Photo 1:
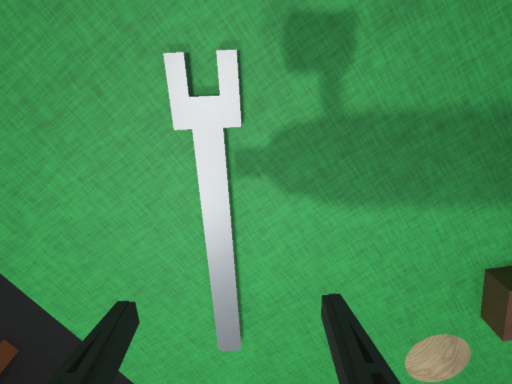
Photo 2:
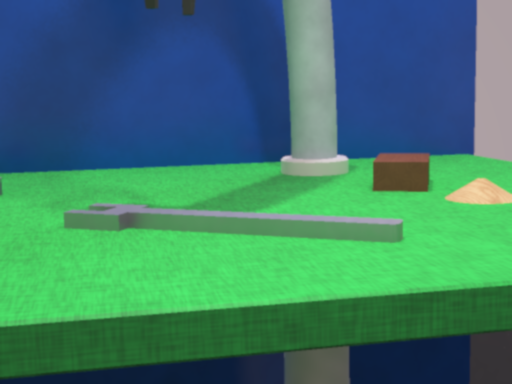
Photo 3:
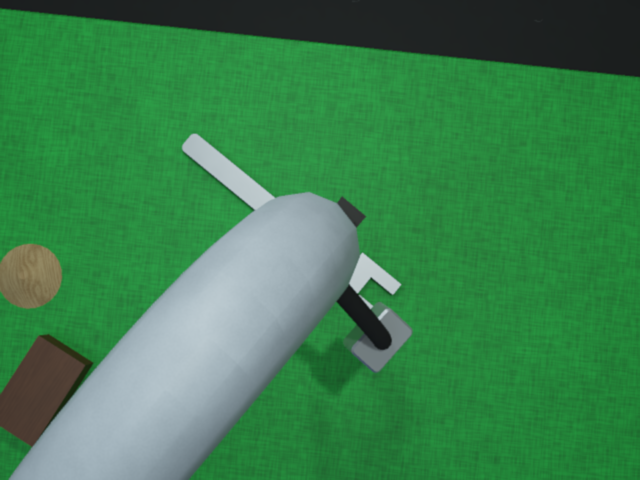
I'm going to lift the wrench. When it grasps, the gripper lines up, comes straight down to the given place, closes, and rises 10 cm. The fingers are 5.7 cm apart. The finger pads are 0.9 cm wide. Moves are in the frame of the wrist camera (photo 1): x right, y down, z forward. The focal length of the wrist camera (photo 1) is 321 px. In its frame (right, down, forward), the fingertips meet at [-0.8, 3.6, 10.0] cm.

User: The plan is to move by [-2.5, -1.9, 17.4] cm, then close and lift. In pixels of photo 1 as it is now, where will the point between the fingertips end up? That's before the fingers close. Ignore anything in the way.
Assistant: [217, 212]

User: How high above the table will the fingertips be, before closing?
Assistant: 0.8 cm

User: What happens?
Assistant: It's held firmly, and lifts cleanly.

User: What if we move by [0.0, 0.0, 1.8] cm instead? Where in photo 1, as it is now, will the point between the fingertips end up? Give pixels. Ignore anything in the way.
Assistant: [233, 290]

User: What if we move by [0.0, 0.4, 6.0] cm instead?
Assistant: [239, 272]

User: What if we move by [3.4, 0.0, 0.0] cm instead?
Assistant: [338, 308]

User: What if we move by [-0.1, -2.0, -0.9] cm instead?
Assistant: [224, 247]
